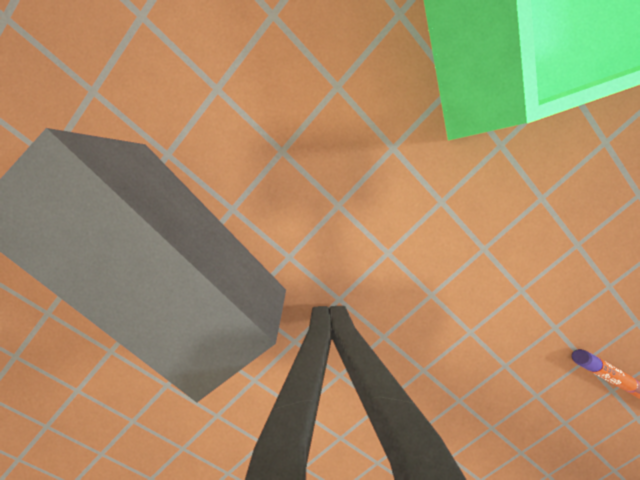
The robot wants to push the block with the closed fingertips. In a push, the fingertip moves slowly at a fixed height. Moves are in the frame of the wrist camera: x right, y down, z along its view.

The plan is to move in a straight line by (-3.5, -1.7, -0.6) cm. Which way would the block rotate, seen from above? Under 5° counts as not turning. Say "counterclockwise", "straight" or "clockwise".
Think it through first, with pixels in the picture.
The push goes from (329, 313) to (267, 286).
In the picture, it goes mostly left.
The center of mass is at (169, 265). Projected to the push's height, it's at (188, 252).
The push's line passes through the center of mass.
Pushing left, through the center of mass, slides it with almost no turn.
Answer: straight

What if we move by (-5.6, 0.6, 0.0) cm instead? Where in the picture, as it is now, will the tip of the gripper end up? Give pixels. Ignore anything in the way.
(234, 323)

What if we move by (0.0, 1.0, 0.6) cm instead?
(328, 327)
